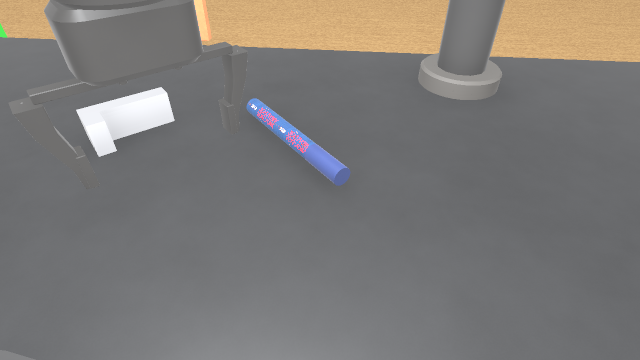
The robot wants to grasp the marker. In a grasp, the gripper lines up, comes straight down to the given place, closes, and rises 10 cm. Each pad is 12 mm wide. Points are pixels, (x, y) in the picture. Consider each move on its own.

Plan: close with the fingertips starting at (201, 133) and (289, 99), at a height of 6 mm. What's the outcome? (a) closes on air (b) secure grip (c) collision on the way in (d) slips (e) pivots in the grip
b

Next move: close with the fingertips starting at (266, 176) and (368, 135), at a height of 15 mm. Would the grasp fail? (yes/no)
yes

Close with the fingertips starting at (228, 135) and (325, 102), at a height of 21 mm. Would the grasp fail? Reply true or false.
true

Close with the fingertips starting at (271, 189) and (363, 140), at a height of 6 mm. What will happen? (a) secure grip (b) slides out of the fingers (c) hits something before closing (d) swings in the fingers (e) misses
a

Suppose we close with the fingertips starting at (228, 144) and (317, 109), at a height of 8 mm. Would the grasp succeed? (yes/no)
yes

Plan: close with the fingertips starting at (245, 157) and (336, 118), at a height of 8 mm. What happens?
It's held firmly, and lifts cleanly.
